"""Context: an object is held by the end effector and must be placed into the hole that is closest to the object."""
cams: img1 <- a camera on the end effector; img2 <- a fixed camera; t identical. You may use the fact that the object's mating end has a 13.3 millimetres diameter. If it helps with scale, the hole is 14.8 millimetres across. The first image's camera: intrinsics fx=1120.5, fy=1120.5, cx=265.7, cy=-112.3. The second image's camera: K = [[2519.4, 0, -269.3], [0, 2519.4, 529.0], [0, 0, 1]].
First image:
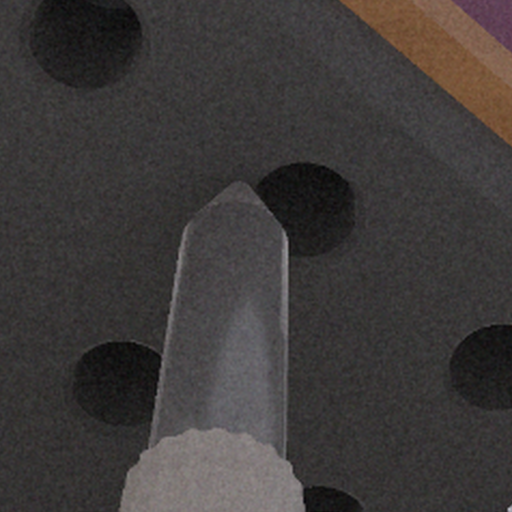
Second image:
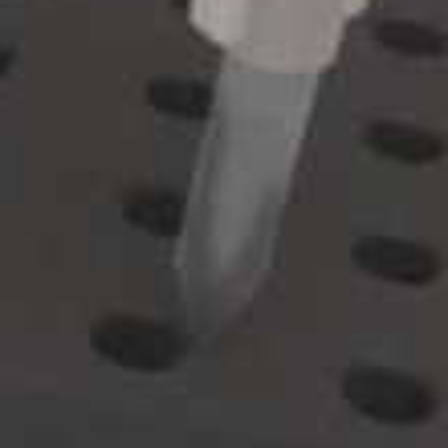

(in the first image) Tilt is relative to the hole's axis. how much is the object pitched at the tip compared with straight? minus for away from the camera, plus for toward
+2°
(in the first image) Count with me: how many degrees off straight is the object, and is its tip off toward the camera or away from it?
2 degrees, toward the camera.
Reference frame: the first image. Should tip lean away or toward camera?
away
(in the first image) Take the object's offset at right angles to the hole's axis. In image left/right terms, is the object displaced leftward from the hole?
Yes
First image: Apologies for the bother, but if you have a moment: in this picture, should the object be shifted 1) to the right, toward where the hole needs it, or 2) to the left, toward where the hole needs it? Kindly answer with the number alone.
1
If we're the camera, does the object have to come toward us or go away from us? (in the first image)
away from us
